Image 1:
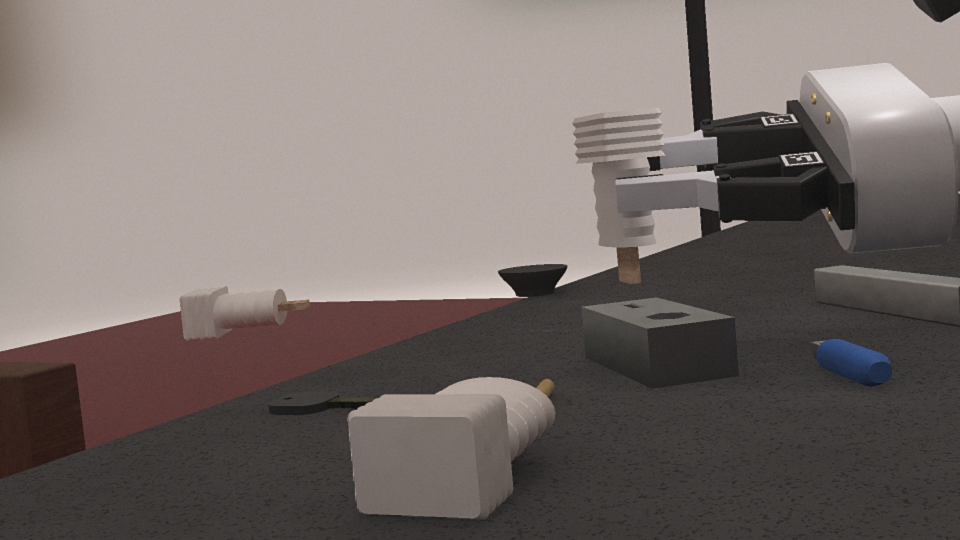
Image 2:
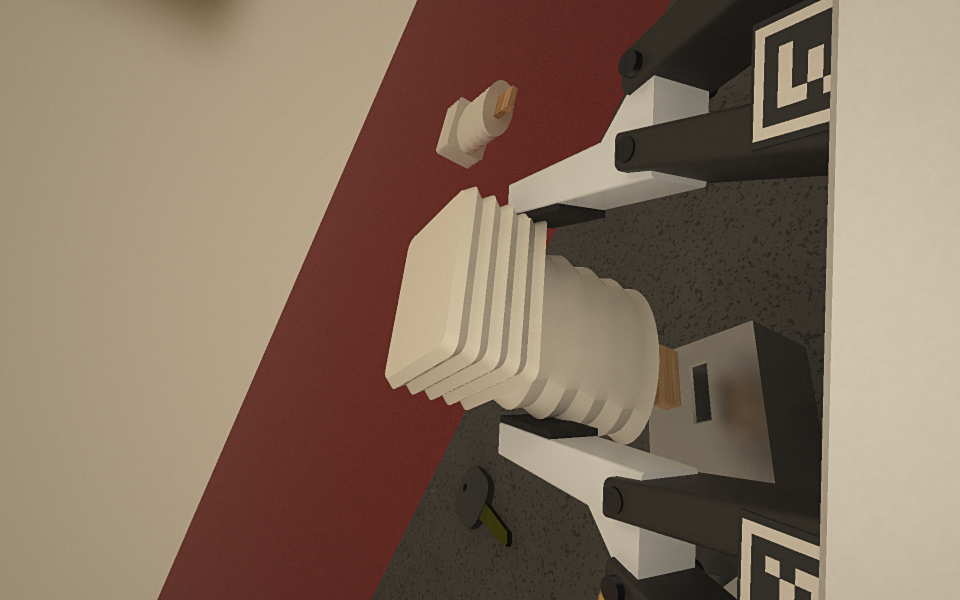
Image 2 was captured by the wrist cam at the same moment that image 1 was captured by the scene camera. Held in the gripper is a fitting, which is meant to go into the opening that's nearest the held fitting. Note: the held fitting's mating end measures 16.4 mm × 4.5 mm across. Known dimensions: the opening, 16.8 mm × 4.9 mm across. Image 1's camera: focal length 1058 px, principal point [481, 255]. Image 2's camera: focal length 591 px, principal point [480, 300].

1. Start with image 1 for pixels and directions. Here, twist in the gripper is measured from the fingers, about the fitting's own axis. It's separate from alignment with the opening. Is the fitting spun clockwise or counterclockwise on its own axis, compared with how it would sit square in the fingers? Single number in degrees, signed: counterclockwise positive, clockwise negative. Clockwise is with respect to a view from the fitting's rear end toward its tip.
22
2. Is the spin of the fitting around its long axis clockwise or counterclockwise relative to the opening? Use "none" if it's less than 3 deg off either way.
none
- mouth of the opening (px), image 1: [632, 305]
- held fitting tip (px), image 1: [630, 282]
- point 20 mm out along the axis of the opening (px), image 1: [628, 263]
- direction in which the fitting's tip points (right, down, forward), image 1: [0.10, 0.99, 0.09]
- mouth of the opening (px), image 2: [700, 391]
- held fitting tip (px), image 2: [673, 380]
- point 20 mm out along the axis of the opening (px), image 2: [650, 372]
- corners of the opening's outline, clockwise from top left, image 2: [690, 367], [704, 362], [709, 418], [695, 422]
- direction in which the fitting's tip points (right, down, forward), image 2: [0.84, 0.33, 0.43]
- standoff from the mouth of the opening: 11.0 mm
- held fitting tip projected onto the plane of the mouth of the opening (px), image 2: [699, 391]
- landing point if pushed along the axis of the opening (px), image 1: [631, 305]
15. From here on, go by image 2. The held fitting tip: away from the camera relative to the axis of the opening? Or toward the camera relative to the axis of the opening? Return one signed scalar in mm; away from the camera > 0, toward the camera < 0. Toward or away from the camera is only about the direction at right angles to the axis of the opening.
0.1
